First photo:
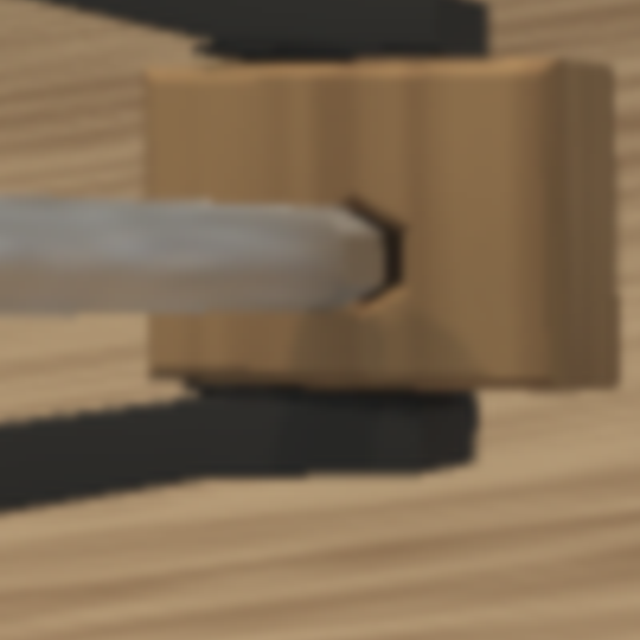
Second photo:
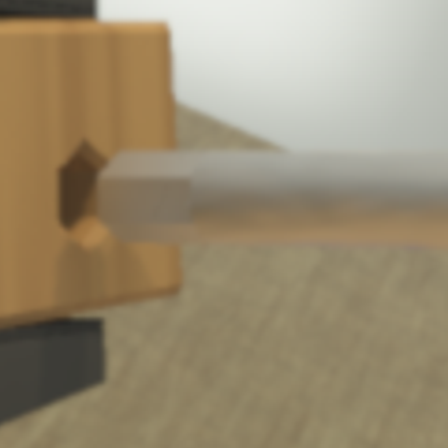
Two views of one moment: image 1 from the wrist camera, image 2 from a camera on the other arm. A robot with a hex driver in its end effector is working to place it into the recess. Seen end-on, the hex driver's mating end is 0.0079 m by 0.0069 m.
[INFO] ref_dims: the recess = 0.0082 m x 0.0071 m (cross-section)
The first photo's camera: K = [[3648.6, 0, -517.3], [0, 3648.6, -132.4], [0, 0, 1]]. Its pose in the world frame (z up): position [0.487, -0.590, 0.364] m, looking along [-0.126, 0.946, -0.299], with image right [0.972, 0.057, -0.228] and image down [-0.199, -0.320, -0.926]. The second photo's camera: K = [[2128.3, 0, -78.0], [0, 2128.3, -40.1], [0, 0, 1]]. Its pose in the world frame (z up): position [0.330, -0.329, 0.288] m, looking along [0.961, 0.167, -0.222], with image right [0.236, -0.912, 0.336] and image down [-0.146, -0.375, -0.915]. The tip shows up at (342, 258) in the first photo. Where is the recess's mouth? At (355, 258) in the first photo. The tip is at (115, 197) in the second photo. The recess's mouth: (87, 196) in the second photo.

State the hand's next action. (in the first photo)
It's lined up and straight, so slide it straight in.
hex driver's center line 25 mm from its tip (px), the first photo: (224, 257)
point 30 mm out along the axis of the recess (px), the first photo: (214, 256)
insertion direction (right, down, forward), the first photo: [0.55, 0.09, 0.83]
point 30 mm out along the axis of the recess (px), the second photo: (396, 198)
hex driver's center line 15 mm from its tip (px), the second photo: (265, 198)
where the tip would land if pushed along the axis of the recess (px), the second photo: (87, 197)
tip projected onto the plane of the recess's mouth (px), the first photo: (356, 258)
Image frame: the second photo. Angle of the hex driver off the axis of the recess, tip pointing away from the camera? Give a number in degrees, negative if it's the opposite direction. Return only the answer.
0
